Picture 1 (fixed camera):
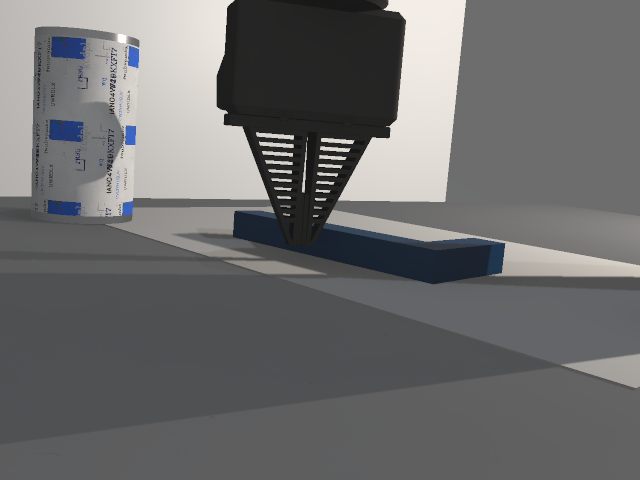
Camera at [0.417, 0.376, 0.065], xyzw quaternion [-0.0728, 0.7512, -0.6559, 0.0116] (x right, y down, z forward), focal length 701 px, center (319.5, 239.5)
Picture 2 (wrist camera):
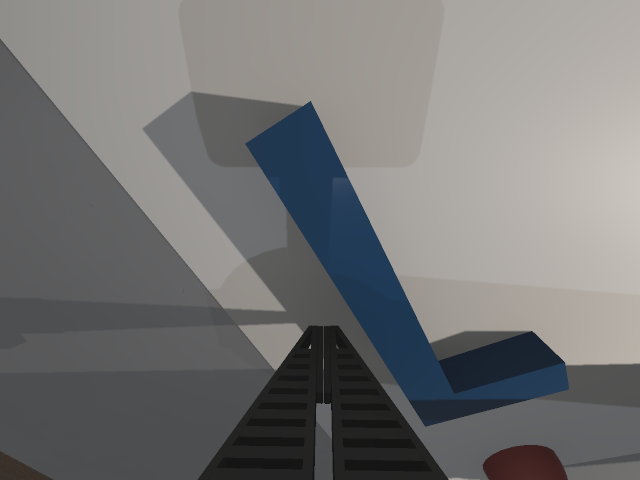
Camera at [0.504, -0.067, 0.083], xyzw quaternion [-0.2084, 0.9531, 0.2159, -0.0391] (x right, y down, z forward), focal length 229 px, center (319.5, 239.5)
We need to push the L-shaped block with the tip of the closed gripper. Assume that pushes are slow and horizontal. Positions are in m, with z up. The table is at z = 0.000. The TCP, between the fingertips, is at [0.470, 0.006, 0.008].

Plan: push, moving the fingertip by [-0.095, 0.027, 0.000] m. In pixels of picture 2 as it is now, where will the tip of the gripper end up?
[457, 416]

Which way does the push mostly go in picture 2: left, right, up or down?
right

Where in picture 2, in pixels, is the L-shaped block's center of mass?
[413, 323]

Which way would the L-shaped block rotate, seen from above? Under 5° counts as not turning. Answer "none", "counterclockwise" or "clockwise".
counterclockwise

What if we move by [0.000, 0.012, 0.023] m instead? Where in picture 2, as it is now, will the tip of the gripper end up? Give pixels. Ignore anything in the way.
[310, 400]

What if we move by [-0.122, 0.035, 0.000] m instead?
[486, 435]

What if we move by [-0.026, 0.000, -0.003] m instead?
[372, 343]
